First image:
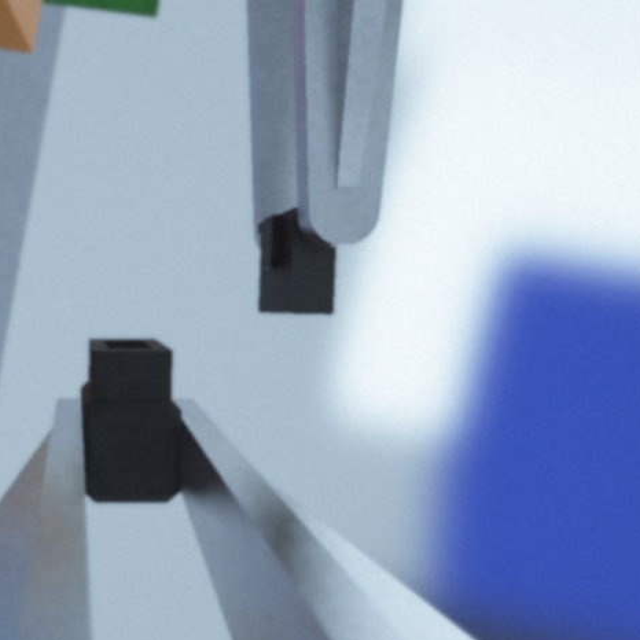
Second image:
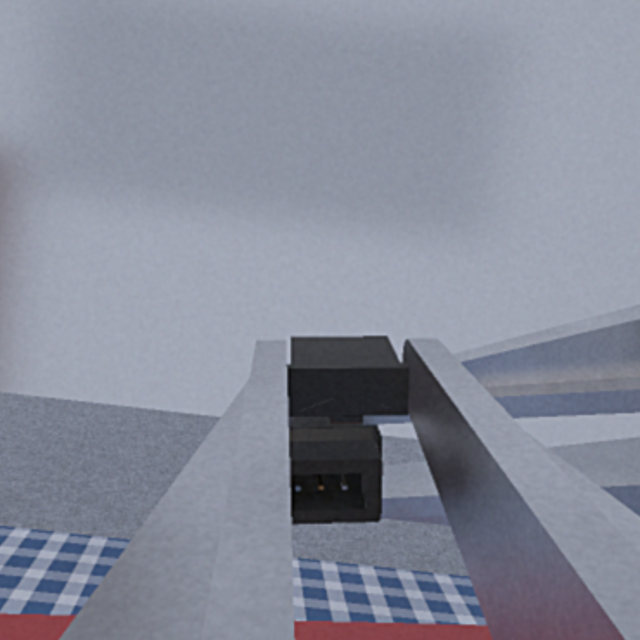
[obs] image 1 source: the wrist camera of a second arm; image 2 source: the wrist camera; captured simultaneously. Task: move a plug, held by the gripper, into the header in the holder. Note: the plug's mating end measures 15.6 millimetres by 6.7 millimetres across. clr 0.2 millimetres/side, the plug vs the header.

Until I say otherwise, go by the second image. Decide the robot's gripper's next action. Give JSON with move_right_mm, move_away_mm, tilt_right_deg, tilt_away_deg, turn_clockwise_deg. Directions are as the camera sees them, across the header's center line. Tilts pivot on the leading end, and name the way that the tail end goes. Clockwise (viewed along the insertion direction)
{"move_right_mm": -8.0, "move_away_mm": 26.4, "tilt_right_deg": 2, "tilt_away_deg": 2, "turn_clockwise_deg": 0}
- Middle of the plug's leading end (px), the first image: [292, 314]
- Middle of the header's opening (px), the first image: [126, 343]
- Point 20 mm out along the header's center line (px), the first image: [127, 225]
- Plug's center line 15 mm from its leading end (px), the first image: [296, 223]
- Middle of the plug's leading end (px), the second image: [338, 355]
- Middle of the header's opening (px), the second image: [322, 492]
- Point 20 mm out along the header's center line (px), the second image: [334, 561]
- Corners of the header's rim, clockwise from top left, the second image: [276, 475], [367, 473], [366, 509], [277, 511]
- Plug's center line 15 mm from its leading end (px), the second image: [346, 389]
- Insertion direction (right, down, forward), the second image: [-0.02, -0.24, 0.97]
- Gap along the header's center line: 5.2 mm
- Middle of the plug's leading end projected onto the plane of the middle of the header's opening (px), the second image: [335, 345]
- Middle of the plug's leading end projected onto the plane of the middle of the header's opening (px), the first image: [292, 345]
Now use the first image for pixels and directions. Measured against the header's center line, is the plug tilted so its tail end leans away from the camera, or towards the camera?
Away
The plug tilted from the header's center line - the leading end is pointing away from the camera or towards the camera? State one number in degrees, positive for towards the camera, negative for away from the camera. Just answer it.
2
